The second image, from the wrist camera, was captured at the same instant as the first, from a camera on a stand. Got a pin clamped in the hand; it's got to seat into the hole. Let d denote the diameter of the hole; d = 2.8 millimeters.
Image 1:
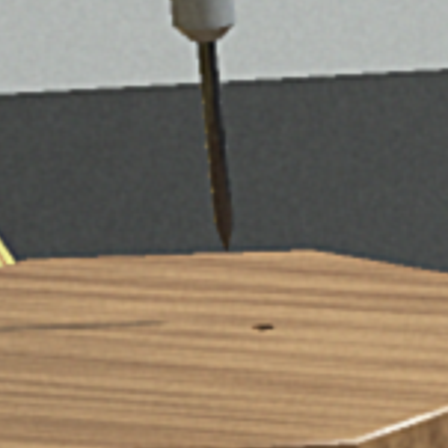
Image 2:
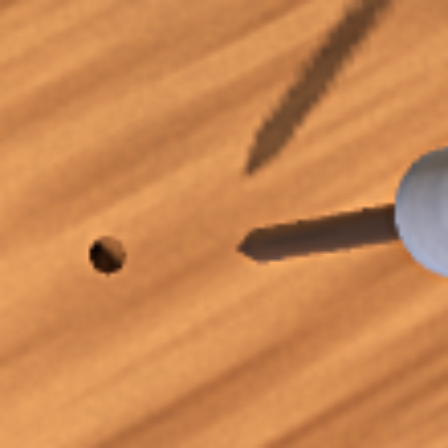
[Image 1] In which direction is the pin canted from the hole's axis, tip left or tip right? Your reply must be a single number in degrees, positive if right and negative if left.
3
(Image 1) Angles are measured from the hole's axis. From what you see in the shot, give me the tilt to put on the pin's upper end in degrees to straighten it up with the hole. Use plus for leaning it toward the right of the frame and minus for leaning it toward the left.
3°
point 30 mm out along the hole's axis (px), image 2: (301, 251)
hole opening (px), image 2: (107, 255)
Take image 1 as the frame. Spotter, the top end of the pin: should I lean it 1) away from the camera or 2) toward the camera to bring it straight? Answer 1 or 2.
1
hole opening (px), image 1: (262, 327)
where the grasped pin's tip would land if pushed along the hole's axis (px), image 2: (183, 250)
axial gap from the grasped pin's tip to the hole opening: 9 mm
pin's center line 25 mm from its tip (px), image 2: (423, 218)
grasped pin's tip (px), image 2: (238, 249)
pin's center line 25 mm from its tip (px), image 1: (207, 54)
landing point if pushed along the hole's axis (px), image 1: (230, 320)
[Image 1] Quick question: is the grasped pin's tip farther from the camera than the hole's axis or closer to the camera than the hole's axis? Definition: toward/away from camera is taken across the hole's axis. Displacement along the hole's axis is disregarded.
farther
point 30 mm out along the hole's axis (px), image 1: (251, 90)
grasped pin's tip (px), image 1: (226, 251)
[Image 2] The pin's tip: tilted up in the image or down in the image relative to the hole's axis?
down
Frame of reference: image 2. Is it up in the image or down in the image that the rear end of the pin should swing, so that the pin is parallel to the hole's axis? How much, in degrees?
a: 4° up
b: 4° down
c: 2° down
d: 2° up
b
